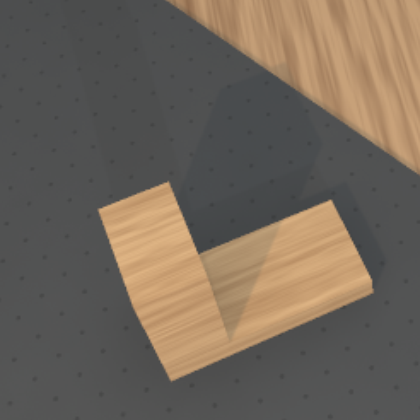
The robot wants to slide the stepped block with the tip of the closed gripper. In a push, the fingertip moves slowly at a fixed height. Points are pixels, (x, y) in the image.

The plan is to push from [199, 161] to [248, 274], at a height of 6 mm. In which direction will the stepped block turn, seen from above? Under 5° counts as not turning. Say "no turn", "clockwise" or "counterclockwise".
clockwise
